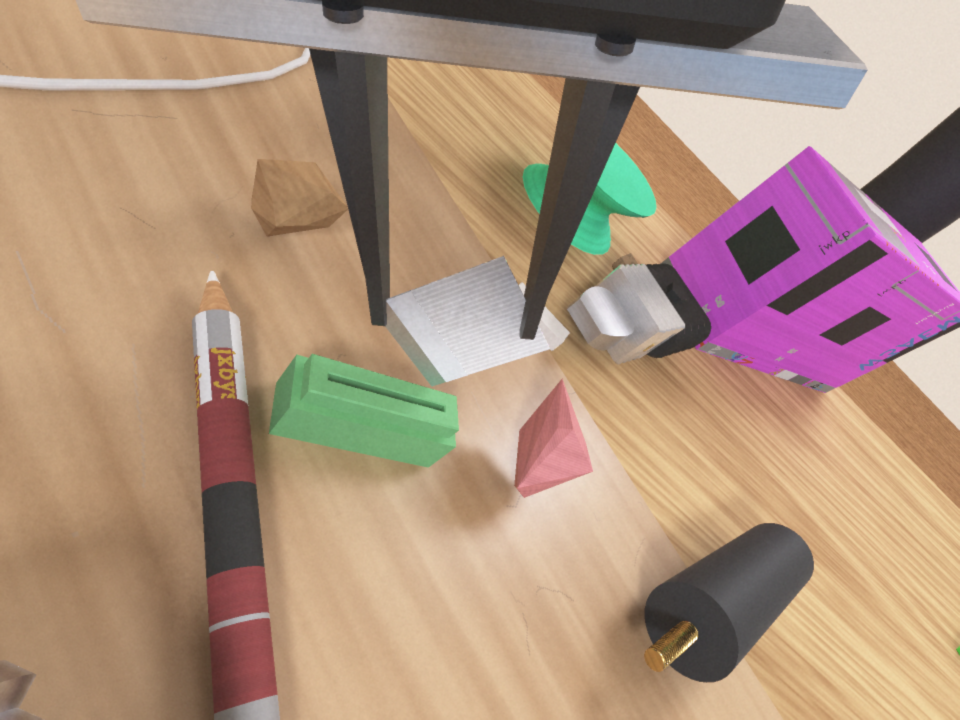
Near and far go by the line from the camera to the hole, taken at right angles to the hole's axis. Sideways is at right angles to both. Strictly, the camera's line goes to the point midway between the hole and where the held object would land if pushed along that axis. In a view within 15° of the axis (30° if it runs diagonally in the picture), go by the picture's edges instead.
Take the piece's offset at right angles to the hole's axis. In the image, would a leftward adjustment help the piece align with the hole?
No
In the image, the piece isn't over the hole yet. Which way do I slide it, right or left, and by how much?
Right, 5.1 mm
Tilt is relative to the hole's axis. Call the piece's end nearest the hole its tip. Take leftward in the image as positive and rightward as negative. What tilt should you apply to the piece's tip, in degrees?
-25.1°
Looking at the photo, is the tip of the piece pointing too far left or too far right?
It's pointing too far left.
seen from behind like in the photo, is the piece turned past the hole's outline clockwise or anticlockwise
clockwise
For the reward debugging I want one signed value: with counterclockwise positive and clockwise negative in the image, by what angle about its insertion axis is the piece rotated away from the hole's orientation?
-9.0°
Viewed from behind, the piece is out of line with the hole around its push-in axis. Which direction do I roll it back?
Counterclockwise
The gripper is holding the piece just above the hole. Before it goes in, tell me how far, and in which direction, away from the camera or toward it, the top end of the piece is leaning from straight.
19.4 degrees, away from the camera
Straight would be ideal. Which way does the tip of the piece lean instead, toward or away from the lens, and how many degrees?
Toward the lens, 19.4°
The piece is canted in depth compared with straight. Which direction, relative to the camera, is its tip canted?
Toward the camera
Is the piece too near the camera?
No
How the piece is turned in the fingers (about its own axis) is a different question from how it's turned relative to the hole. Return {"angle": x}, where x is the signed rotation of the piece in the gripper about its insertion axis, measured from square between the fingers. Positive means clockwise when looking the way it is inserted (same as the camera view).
{"angle": -6.4}
